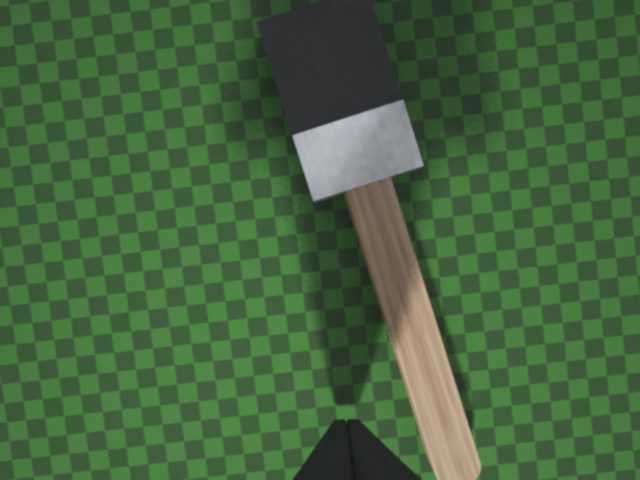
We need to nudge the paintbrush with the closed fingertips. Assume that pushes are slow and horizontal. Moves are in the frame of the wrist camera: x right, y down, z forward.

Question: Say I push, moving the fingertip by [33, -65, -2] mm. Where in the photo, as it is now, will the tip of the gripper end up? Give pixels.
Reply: [431, 265]

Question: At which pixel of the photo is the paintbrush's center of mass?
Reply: [371, 200]

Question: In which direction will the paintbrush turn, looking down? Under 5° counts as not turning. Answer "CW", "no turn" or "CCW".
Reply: CCW

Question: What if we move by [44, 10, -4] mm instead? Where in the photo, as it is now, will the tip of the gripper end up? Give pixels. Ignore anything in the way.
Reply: [460, 458]

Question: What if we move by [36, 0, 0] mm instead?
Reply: [435, 427]

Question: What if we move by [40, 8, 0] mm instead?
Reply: [445, 448]
